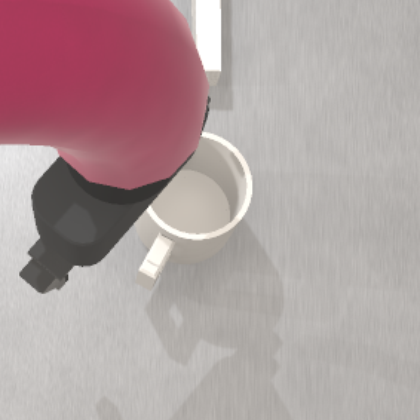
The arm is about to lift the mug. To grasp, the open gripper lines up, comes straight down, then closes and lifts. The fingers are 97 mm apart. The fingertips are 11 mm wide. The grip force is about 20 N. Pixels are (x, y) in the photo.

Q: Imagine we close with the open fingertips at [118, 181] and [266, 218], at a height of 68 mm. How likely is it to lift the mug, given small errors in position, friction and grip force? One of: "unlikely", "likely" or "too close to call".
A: likely
